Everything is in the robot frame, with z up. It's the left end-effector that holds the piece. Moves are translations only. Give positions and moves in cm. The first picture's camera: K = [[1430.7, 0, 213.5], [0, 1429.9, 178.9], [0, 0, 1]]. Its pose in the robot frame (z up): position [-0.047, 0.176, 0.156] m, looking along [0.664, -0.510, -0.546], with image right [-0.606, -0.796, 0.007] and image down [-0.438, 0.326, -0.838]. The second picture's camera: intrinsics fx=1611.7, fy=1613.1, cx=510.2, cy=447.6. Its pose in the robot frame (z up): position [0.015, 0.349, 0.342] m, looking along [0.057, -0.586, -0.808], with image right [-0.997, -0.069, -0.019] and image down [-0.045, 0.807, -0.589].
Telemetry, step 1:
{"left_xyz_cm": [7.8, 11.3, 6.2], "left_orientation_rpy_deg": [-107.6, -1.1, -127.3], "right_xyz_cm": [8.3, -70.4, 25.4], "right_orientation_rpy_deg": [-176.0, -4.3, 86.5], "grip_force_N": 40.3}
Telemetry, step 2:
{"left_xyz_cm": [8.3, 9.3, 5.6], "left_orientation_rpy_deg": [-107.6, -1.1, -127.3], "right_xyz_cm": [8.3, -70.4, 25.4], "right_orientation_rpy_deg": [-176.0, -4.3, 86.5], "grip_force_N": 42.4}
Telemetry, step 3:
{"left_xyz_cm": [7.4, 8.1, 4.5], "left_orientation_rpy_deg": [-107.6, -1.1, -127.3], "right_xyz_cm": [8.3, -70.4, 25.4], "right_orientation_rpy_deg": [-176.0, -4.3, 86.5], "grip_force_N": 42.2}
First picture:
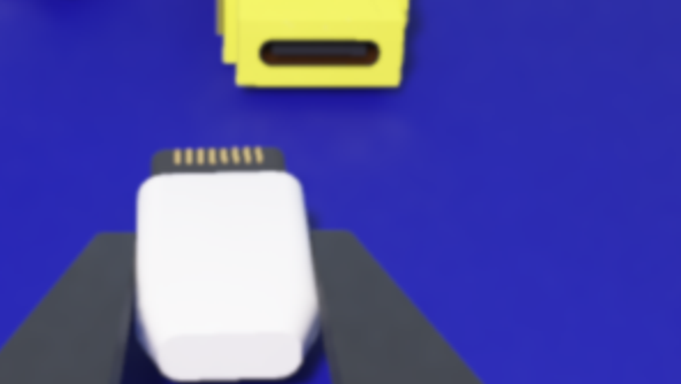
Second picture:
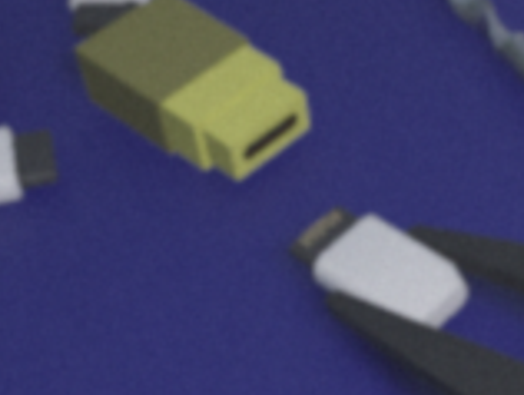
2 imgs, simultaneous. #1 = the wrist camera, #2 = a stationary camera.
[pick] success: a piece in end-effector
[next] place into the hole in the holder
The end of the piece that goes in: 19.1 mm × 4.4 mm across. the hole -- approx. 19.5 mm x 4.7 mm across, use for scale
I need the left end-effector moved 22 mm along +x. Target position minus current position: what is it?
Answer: [2.2, 0.0, 0.0]
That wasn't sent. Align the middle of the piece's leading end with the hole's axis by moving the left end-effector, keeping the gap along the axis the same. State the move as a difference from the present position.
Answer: [-1.0, -1.3, 0.0]
